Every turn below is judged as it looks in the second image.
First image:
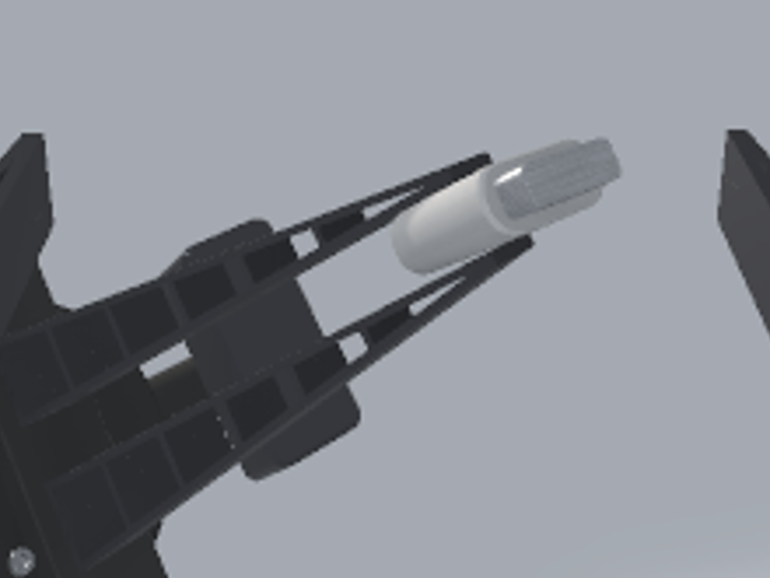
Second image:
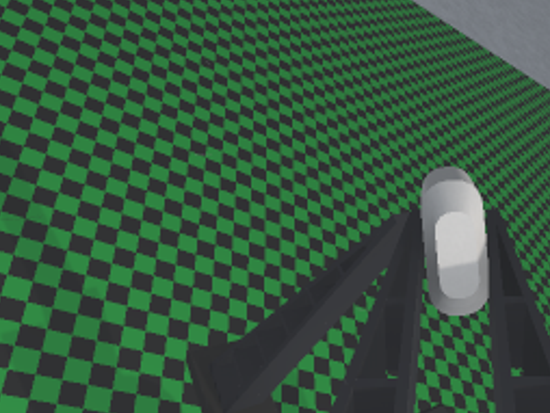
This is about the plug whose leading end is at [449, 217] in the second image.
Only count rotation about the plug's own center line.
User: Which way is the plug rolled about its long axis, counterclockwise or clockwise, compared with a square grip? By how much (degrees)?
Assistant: counterclockwise, 5°
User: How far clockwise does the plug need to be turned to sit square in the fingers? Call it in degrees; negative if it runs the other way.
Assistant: 5
